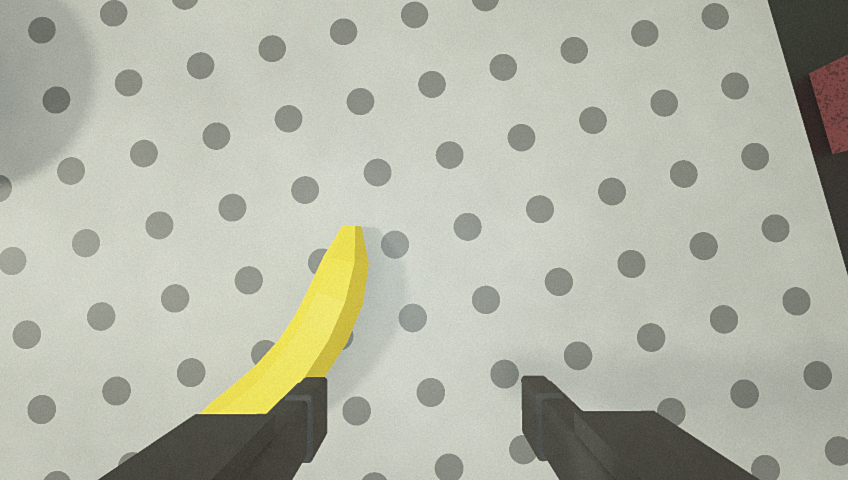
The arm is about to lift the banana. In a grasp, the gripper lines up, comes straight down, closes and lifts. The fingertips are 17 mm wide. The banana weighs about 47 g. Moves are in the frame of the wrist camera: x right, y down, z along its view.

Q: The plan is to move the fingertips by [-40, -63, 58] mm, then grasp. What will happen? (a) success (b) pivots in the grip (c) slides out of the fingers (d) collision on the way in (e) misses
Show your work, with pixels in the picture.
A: Open fingertips: [271, 226] and [409, 225]
Their height above the table: 12 mm
Way in: clear.
The fingers overlap it by 3 mm from their tips.
They meet a corner or a slope.
That's too steep for friction to hold.
Answer: c

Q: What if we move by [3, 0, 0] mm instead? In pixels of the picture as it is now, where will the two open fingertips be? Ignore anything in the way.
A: [335, 406] and [528, 404]

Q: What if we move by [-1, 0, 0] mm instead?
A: [324, 406] and [518, 404]

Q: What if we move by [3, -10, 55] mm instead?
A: [361, 339] and [501, 338]

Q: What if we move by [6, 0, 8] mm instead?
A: [348, 397] and [532, 396]

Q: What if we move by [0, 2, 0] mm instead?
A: [327, 411] and [521, 409]
